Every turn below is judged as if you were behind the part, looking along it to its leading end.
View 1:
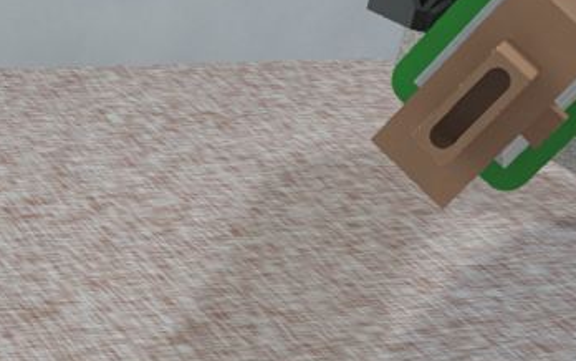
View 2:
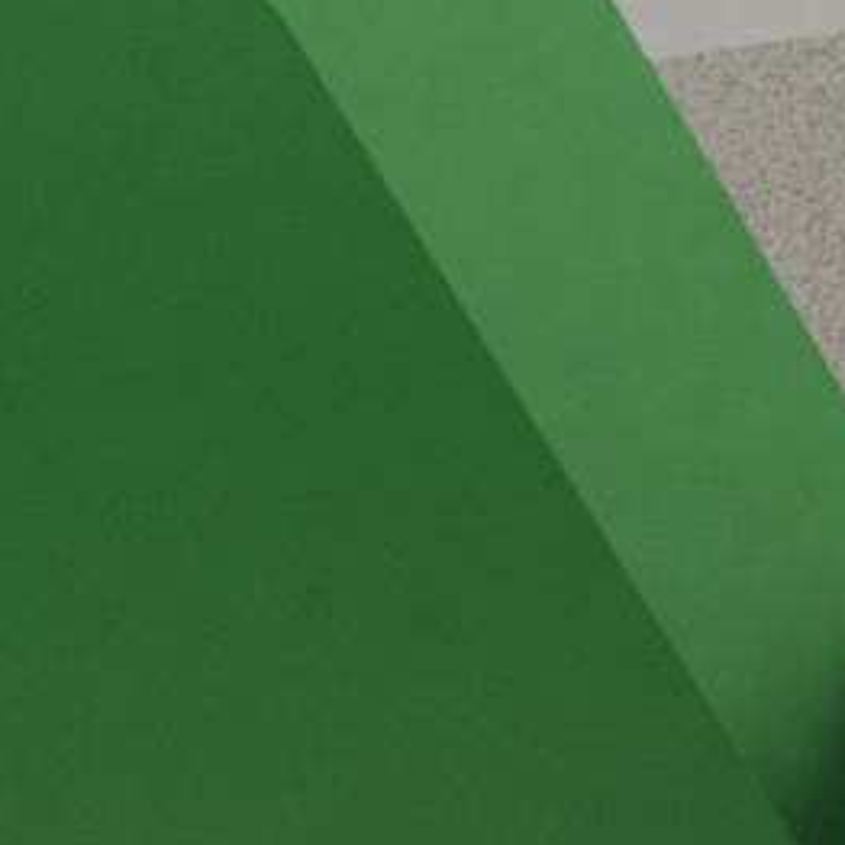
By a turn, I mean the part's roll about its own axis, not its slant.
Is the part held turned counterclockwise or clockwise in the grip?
counterclockwise
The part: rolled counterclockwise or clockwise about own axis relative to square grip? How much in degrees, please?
counterclockwise, 29°
